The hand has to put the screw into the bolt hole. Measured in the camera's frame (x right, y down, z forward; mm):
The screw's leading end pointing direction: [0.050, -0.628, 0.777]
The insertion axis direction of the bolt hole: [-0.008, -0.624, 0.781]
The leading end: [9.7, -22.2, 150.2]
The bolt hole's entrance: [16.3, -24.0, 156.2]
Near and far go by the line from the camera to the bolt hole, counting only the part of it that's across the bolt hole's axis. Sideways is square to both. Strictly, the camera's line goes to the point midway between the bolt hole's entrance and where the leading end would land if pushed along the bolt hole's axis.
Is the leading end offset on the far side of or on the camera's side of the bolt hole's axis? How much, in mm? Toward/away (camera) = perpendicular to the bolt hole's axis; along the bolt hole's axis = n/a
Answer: 4 mm to the camera's side
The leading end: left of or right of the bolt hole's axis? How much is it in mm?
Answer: 6 mm left
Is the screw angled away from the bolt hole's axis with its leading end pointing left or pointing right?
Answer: right
